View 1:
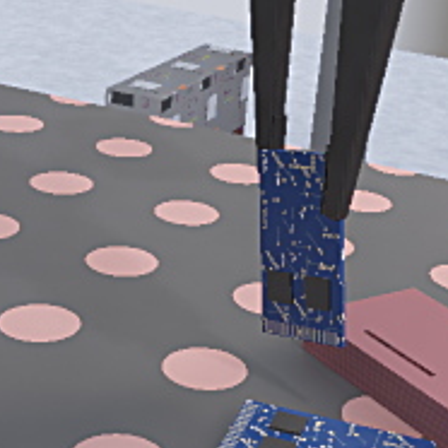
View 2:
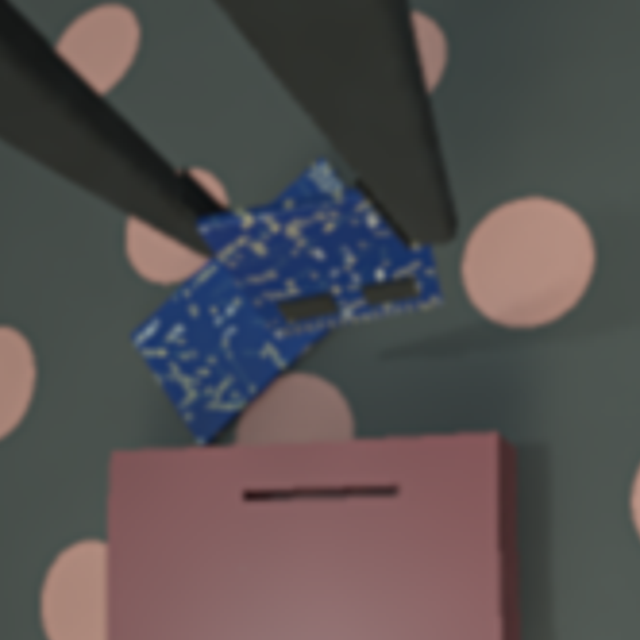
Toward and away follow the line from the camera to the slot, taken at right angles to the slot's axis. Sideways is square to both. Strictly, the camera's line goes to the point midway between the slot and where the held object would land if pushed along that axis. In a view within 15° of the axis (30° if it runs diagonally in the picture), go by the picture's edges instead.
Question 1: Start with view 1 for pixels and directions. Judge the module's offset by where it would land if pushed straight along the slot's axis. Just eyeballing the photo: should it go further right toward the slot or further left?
It should go further right.
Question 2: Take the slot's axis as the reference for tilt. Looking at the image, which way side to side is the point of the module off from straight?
Right
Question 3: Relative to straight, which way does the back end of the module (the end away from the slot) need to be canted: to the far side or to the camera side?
Camera side
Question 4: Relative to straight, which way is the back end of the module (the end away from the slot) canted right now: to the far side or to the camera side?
Far side
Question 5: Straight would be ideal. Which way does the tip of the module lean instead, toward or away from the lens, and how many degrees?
Toward the lens, 11.9°
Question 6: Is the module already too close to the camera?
Yes
